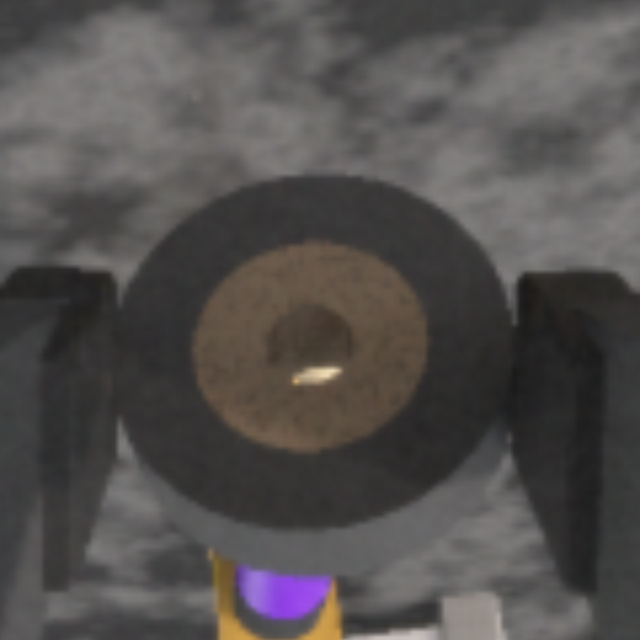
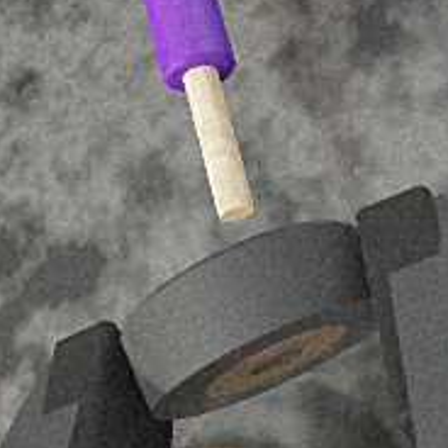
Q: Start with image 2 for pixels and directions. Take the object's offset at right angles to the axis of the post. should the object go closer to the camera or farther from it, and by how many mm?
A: farther from the camera, 13.3 mm
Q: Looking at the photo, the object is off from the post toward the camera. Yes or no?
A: Yes
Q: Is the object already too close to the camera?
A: Yes
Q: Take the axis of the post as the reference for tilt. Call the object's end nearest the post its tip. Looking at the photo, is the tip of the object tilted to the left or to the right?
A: To the left.
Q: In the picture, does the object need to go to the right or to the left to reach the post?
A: It needs to go to the right.
